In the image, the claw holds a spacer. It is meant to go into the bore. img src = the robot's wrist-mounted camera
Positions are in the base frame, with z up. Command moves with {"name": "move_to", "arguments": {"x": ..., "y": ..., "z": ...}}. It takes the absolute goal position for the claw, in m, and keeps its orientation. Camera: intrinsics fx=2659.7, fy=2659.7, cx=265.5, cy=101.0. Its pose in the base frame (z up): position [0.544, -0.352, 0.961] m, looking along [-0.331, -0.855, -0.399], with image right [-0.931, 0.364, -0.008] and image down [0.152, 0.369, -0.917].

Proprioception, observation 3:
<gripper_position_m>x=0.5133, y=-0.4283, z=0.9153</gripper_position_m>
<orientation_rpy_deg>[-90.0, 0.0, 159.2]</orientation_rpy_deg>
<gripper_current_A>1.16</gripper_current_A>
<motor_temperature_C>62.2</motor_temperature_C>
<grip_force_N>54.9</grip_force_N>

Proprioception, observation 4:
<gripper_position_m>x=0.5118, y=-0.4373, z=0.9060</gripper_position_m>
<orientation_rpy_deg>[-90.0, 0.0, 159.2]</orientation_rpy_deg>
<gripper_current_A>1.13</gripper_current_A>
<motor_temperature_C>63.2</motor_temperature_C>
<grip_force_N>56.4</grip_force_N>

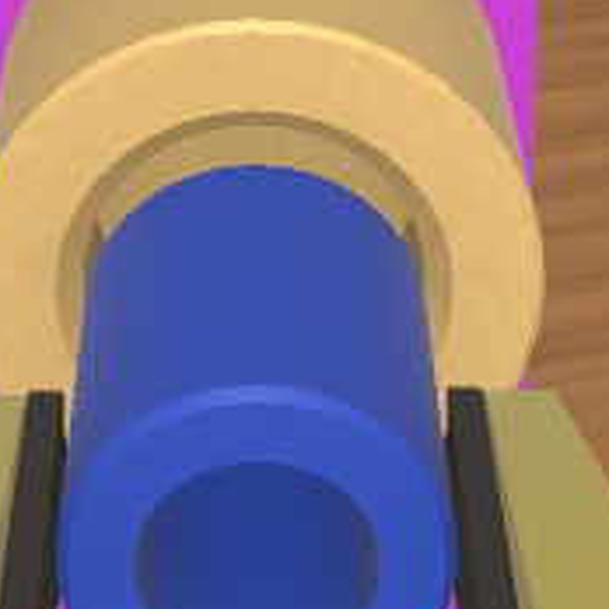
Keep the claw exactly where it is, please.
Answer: {"name": "move_to", "arguments": {"x": 0.5118, "y": -0.4373, "z": 0.9060}}

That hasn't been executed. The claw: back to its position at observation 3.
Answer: {"name": "move_to", "arguments": {"x": 0.5133, "y": -0.4283, "z": 0.9153}}

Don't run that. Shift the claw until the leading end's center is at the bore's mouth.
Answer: {"name": "move_to", "arguments": {"x": 0.5110, "y": -0.4394, "z": 0.9062}}
